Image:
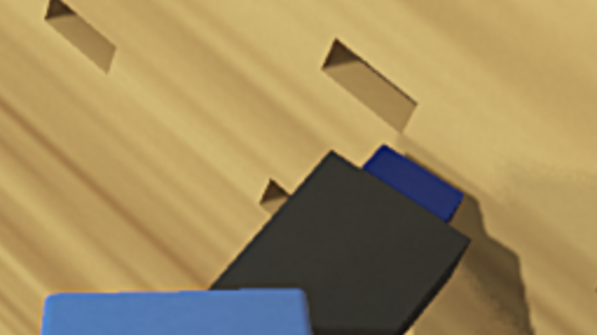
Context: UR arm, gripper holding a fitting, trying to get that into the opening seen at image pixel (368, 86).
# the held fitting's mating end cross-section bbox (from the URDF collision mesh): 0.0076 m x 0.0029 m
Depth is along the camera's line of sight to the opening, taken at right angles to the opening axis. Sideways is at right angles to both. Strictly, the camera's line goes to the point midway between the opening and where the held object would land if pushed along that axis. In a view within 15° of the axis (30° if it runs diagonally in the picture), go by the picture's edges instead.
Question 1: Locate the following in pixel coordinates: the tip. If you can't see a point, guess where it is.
(418, 180)
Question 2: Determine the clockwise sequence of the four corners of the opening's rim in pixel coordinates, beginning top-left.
(335, 37), (418, 103), (401, 134), (320, 69)
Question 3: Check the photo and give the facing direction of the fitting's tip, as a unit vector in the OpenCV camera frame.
[0.54, -0.44, 0.72]
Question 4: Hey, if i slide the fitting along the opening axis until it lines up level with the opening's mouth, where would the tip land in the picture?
(433, 167)
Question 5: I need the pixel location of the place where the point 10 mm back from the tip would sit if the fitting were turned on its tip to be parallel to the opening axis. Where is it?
(346, 243)
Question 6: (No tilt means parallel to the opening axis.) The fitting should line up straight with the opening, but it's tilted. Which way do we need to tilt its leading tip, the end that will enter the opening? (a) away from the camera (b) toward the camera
b
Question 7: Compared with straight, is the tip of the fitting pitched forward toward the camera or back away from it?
The tip is pitched back away from the camera.
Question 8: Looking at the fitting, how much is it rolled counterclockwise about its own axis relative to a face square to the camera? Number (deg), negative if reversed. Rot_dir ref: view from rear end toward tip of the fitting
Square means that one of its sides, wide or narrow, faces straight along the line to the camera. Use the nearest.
10
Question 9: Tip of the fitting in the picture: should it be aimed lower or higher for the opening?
lower
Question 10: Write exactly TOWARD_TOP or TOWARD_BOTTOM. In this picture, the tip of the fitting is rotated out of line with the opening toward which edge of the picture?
TOWARD_TOP
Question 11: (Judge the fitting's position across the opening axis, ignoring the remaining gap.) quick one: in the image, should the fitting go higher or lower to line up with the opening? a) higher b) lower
a
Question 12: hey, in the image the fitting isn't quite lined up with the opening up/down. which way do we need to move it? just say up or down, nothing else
up
